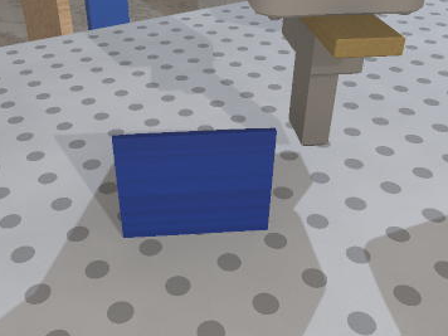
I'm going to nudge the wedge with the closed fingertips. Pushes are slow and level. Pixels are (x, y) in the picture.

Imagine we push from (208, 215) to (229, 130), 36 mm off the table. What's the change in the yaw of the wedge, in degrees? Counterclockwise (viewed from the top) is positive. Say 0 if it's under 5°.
15
